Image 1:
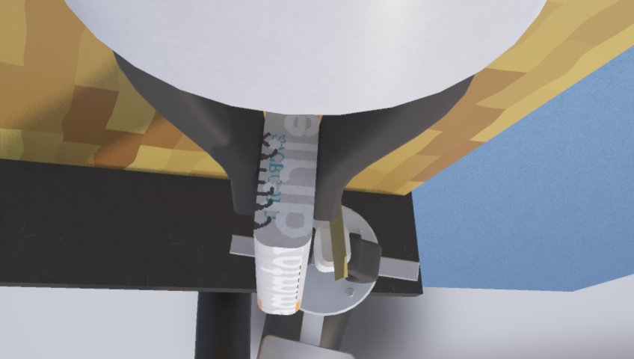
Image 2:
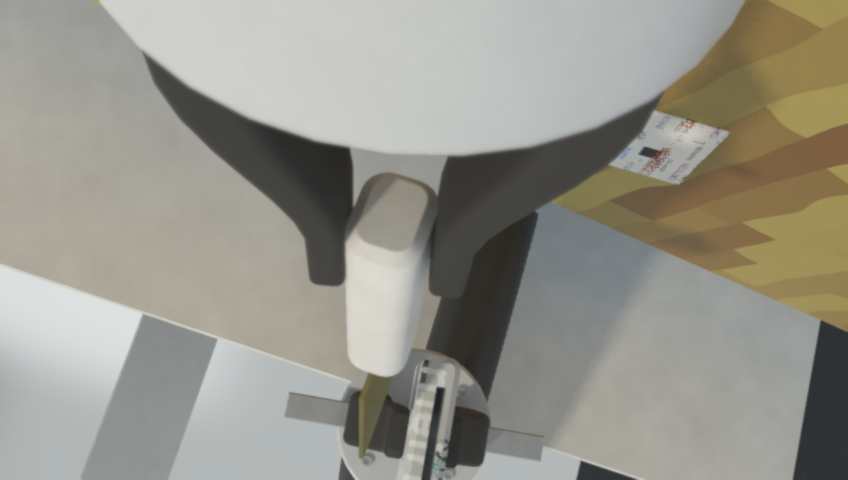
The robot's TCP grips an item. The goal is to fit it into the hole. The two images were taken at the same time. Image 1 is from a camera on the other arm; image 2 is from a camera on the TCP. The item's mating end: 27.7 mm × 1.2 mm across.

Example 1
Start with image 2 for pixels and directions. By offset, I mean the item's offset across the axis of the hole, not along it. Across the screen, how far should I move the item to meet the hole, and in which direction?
16.4 mm to the right
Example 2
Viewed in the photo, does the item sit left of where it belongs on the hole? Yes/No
Yes
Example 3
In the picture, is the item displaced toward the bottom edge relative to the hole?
No
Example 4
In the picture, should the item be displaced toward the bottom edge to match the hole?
Yes
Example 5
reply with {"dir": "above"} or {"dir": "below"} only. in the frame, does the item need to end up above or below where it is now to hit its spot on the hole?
{"dir": "below"}
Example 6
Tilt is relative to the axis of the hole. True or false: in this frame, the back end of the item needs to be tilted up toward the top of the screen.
False
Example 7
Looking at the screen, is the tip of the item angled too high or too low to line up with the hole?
Too low
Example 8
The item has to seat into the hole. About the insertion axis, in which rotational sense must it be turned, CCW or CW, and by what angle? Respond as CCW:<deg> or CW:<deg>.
CCW:9
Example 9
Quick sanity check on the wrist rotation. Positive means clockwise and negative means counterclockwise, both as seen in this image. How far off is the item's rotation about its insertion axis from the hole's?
9°
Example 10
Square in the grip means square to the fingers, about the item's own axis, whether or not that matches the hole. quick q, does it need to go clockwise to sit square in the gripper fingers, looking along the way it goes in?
no
